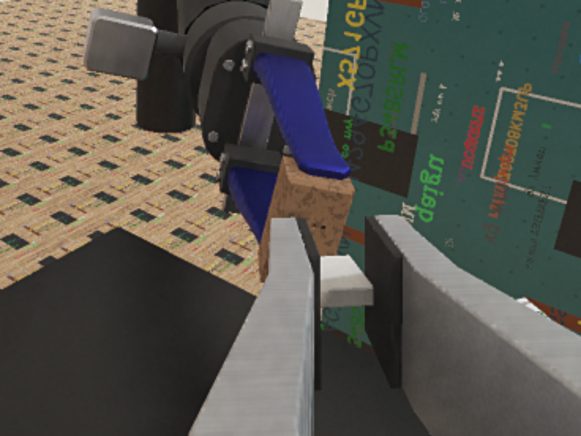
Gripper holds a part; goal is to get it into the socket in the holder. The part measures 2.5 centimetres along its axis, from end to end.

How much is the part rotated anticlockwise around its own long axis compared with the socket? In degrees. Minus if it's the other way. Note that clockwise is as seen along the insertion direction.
13
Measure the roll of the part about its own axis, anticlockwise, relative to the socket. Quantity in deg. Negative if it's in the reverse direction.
13
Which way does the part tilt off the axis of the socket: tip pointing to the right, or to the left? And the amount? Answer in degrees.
Left, 6°
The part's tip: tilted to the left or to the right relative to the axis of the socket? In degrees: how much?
Left, 6°
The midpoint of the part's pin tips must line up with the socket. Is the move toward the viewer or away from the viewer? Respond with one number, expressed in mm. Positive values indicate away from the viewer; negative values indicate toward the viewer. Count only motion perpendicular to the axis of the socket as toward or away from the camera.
5.5
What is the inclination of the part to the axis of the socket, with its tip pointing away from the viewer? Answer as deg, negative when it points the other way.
13
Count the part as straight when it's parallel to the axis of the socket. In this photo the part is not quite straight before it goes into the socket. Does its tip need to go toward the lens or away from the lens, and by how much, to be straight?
Toward the lens, 13°
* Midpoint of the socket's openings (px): [309, 225]
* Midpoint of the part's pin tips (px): [318, 255]
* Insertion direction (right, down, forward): [-0.02, -0.29, 0.96]
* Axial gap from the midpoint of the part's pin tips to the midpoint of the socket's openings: 24.1 mm
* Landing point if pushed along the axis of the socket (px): [305, 207]
